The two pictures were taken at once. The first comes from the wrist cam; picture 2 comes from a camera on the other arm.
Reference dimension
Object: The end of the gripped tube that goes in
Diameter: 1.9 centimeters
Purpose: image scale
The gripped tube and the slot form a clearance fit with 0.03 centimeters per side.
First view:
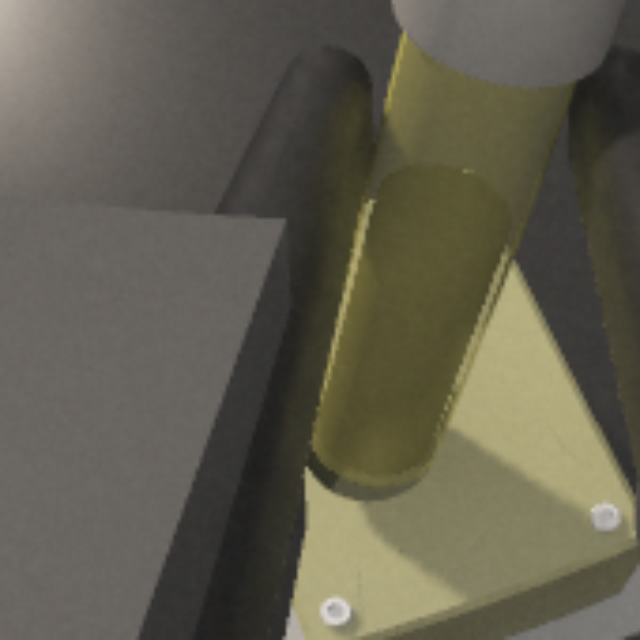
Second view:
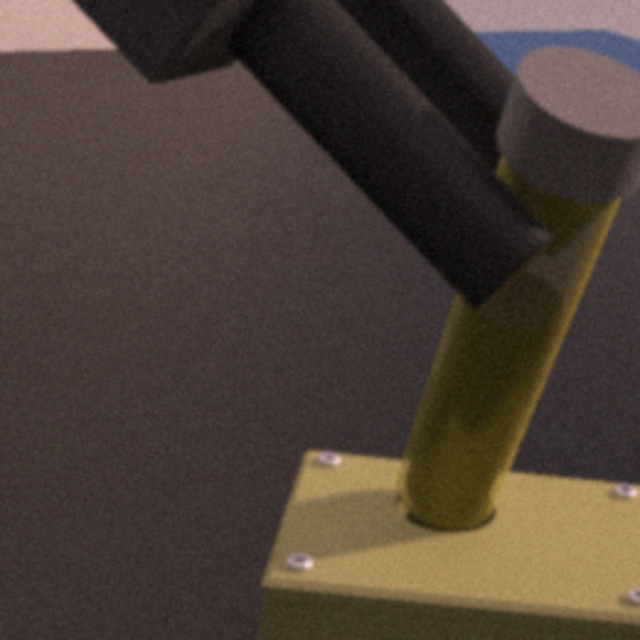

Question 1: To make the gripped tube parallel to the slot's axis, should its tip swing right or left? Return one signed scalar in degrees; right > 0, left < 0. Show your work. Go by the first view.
Tip at (372, 436)
50 mm back along its center line: (445, 204)
If it were straight, that would be at (340, 295)
The difference has a component of 127.1 px right
At about 9.01 px/mm, that's 127.1 / 9.01 = 14.1 mm
Its top leans asin(14.1 / 50) = 16° that way, so its tip points left
Final answer: 16

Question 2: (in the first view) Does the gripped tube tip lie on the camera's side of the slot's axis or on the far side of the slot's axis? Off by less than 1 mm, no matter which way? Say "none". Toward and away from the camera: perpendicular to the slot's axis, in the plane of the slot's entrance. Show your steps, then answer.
The first view: tip at (372, 436), slot at (368, 440)
The second view: tip at (444, 493), slot at (446, 506)
Let g be the gap along the axis, d the offset away from the first view's camera, and s the offset to the right in the first view
s ≈ 0.7 mm
In the first view it looks 0.5 mm out along the axis: 0.32 g + 0.95 d - 0.01 s = 0.5
In the second view it looks 2.4 mm out along the axis: 0.87 g - 0.06 d - 0.48 s = 2.4
Solving: g = 3.1 mm, d = -0.5 mm
Final answer: none

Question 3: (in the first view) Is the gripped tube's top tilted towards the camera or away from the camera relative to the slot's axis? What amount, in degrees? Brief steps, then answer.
Tip at (372, 436)
50 mm back along its center line: (445, 204)
If it were straight, that would be at (340, 295)
The difference has a component of 80.8 px away from the camera
At about 7.78 px/mm, that's 80.8 / 7.78 = 10.4 mm
Its top leans asin(10.4 / 50) = 12° that way, so its tip points towards the camera
Final answer: 12° away
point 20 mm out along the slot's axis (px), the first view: (357, 395)
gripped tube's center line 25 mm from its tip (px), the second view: (478, 401)
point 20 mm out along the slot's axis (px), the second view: (456, 412)
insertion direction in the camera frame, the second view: [-0.12, 0.88, 0.46]
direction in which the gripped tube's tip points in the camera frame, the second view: [-0.29, 0.67, 0.69]
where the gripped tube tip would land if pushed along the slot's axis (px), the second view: (442, 508)
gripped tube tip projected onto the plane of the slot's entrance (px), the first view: (374, 442)
